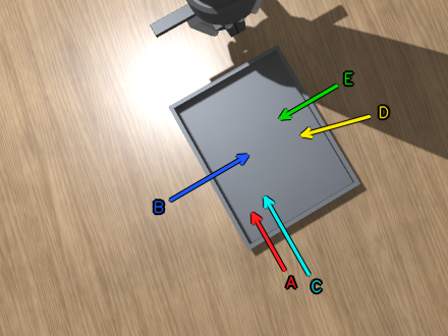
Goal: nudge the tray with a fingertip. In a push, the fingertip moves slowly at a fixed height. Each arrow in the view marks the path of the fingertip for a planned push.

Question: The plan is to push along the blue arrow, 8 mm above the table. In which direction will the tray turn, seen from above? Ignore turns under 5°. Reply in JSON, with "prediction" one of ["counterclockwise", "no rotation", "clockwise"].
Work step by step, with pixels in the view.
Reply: The push goes from (170, 200) to (246, 155).
In the view, it goes mostly right.
The center of mass is at (263, 145).
The push's line passes through the center of mass.
Pushing right, through the center of mass, slides it with almost no turn.
Answer: {"prediction": "no rotation"}
